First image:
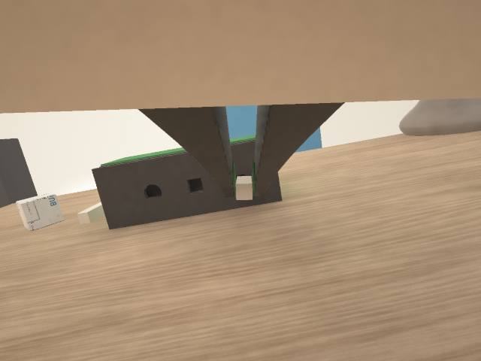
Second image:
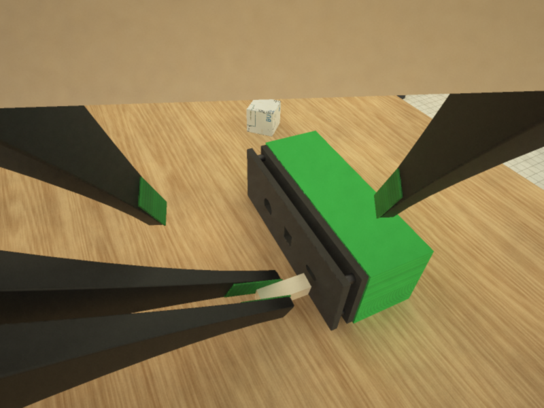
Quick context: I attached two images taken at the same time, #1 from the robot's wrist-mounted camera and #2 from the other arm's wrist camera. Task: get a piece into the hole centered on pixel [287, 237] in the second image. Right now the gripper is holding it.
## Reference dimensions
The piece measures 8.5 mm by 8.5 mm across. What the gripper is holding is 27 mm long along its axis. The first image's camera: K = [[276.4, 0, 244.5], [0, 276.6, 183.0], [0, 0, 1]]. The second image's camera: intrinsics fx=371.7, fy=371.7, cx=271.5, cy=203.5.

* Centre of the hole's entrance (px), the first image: (195, 185)
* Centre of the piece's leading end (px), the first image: (244, 182)
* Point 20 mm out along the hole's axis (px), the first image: (189, 193)
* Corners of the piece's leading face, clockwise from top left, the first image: (237, 176), (251, 175), (251, 189), (237, 190)
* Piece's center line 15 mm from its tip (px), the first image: (244, 187)
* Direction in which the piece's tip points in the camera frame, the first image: [0.00, -0.17, 0.99]
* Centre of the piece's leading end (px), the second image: (305, 283)
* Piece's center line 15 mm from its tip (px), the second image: (280, 293)
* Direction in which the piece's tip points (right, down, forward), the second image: [0.90, -0.24, 0.36]
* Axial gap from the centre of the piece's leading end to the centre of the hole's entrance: 5 mm
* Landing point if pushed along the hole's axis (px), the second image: (313, 280)
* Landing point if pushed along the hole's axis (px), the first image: (244, 181)
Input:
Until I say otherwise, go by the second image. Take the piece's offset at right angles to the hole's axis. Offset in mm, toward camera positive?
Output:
15 mm
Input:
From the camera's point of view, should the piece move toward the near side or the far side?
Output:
Toward the far side.
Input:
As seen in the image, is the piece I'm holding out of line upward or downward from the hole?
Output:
downward
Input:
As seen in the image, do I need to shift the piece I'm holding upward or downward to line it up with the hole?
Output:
upward
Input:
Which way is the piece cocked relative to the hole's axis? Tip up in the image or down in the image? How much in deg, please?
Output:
2° down
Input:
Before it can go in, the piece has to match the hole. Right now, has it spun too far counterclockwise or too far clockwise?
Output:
clockwise
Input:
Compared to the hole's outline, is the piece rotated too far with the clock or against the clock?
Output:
with
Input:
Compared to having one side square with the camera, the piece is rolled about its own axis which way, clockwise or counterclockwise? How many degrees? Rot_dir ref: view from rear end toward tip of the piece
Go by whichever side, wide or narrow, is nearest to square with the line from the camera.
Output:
Unclear from this view: probably between 12° counterclockwise and 41° counterclockwise. I'd look again from closer, or from another side.
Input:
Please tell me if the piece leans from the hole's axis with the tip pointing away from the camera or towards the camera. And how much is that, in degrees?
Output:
2° away
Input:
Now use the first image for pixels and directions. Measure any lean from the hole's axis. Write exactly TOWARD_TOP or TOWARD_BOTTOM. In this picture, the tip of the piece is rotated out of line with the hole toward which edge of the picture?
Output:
TOWARD_BOTTOM
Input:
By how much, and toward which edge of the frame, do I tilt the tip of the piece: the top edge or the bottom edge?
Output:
3° toward the top edge
